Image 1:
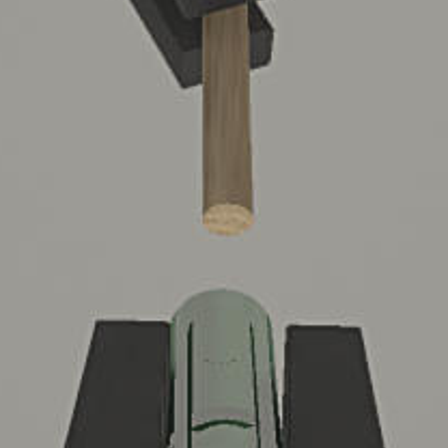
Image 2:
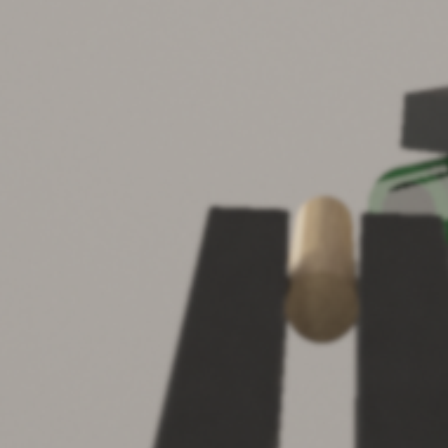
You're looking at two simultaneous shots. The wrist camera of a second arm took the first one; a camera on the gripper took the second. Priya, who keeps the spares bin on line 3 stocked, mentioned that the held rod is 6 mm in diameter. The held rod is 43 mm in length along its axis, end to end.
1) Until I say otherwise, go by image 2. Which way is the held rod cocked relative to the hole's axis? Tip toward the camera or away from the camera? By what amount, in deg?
Away, 22°

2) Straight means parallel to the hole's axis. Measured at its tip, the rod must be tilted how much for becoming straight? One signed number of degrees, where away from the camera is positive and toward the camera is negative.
-22°

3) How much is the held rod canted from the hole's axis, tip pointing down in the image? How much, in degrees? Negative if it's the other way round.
-9

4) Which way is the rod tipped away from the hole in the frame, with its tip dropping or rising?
rising
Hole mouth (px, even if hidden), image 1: x=220, y=333
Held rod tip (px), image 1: x=227, y=220
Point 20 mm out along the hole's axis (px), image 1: x=217, y=238
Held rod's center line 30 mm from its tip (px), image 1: x=225, y=36
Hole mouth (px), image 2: x=408, y=210
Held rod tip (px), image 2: x=324, y=223
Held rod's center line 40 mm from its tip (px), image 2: x=322, y=300
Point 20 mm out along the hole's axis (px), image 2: x=341, y=230
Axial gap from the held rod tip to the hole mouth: 25 mm
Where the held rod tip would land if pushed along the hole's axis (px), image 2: x=408, y=199
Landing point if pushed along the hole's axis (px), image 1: x=232, y=334

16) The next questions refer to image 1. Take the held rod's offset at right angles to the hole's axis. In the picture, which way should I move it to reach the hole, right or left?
left

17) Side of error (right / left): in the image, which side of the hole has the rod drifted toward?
Right
